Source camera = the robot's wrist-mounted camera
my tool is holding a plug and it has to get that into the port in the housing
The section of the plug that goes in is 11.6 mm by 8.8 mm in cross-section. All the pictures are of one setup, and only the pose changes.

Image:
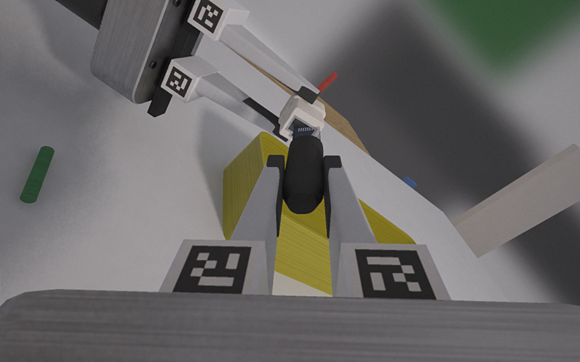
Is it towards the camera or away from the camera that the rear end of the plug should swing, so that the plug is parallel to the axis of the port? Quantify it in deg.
2° towards

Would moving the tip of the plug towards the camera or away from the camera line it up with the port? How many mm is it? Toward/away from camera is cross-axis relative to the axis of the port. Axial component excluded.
5.4 mm away
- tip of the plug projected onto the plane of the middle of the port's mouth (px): [307, 119]
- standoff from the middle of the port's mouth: 18.7 mm

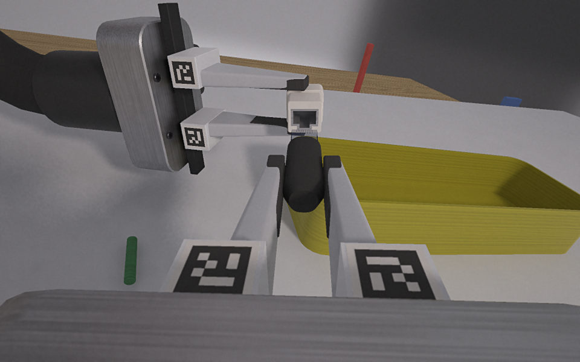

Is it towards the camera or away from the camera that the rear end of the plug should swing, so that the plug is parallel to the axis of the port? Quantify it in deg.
0°

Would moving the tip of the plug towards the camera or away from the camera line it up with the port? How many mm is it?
0.0 mm
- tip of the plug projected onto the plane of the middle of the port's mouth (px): [304, 117]
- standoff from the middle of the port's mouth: 24.5 mm

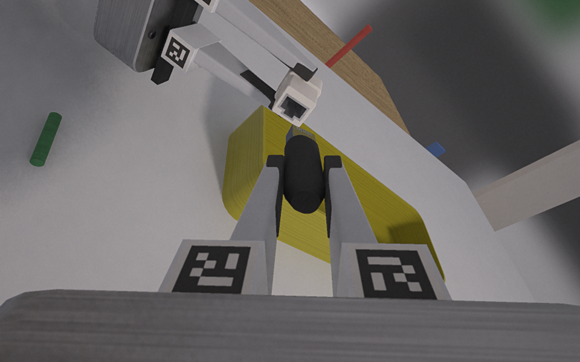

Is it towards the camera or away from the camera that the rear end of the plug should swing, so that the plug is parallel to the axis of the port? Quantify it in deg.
9° away
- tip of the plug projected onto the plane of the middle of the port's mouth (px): [306, 109]
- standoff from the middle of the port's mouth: 25.8 mm

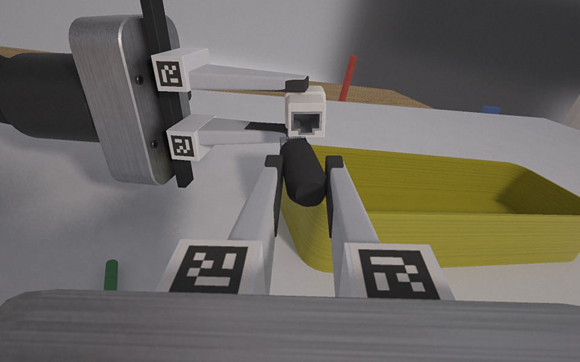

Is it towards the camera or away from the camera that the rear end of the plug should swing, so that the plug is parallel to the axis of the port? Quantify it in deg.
4° away

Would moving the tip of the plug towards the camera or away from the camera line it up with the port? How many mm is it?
7.5 mm towards
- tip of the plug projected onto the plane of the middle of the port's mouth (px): [292, 137]
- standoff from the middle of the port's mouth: 7.2 mm

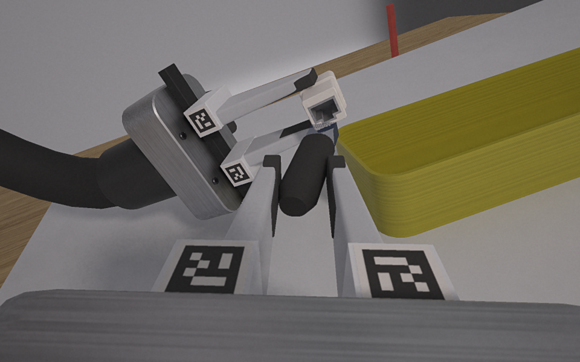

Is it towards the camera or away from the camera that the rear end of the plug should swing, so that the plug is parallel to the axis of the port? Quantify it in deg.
5° towards

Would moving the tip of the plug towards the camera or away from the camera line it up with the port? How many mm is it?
2.3 mm towards
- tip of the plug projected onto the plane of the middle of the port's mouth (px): [323, 114]
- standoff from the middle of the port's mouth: 19.5 mm

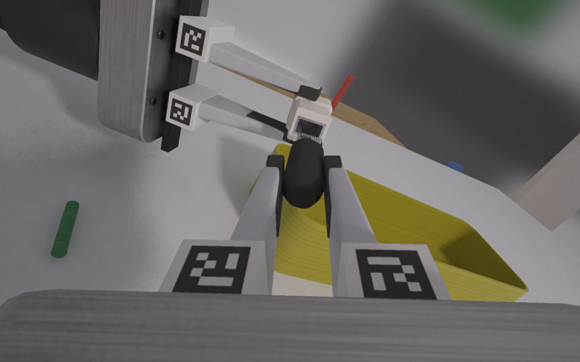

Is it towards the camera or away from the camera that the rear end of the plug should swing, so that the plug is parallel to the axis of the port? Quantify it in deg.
3° away

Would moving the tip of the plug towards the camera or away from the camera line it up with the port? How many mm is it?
2.0 mm towards
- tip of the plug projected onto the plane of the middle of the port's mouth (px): [308, 132]
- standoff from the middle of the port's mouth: 11.5 mm

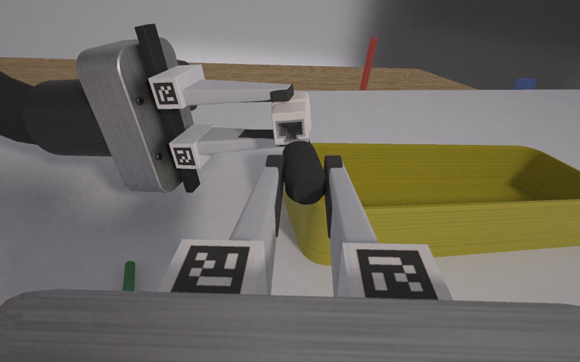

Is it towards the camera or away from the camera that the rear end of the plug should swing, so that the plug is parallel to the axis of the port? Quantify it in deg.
9° away

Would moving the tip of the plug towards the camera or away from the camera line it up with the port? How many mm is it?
1.3 mm towards
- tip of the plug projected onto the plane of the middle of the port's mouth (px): [297, 132]
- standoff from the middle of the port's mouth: 16.6 mm

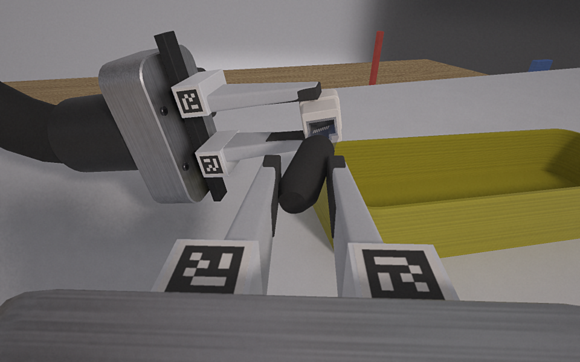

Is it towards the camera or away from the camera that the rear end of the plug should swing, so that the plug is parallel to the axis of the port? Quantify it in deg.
1° towards

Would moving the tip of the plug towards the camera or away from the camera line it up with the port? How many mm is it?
1.2 mm away
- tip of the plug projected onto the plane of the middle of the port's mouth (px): [323, 125]
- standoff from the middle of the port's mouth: 10.1 mm
